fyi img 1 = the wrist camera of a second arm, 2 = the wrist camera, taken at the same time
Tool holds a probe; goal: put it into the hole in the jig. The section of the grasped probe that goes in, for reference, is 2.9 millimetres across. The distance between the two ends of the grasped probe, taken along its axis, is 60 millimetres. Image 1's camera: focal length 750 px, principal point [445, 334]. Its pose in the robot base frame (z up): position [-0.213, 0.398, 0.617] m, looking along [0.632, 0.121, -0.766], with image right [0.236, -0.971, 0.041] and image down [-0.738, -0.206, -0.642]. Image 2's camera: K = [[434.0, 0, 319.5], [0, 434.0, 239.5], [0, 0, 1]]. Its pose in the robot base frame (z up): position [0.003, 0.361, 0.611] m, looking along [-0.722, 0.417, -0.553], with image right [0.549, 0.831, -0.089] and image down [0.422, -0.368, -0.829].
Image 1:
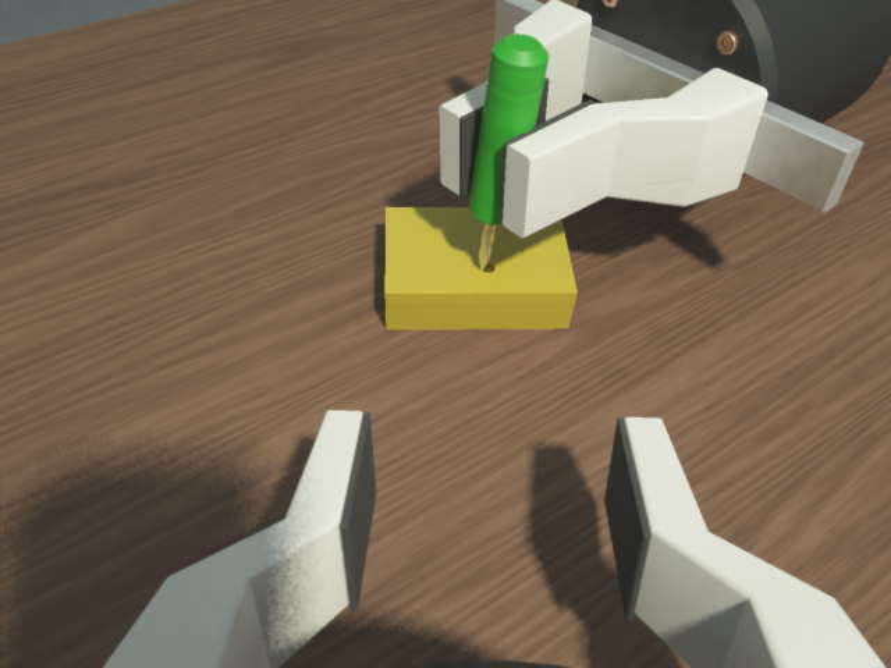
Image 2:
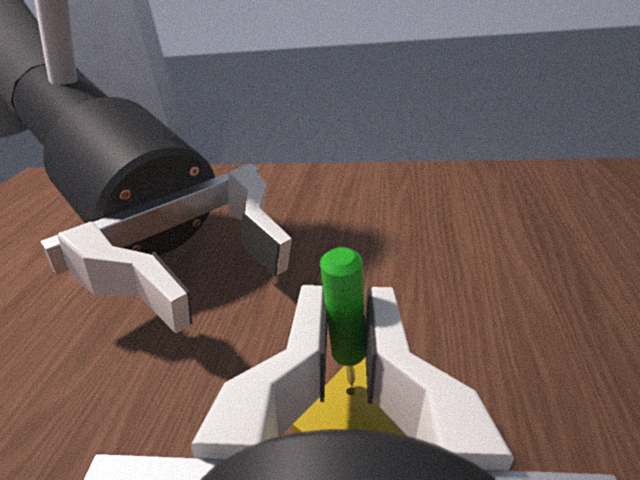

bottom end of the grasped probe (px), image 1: [481, 270]
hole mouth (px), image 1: [488, 268]
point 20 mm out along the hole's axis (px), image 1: [495, 207]
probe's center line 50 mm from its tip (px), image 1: [514, 89]
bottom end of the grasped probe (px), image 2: [351, 386]
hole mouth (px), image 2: [350, 391]
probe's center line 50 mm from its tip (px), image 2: [343, 283]
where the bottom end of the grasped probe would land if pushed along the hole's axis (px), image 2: [351, 386]
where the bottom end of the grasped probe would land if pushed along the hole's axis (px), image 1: [481, 270]
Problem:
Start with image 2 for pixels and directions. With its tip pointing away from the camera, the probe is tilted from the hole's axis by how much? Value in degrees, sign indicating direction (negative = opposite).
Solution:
4
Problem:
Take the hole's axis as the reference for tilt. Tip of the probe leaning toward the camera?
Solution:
No
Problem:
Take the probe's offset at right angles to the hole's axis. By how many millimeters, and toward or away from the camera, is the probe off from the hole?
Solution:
1.8 mm away from the camera.
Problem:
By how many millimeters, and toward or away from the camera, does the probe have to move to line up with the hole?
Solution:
1.8 mm toward the camera.
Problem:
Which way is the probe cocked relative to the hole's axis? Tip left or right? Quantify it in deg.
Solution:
0°
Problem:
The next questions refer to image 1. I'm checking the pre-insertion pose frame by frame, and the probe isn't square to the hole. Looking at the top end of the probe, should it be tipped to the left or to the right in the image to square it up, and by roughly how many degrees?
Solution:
To the left, about 3°
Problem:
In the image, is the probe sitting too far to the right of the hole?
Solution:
No
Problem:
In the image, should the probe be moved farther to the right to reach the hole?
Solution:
Yes
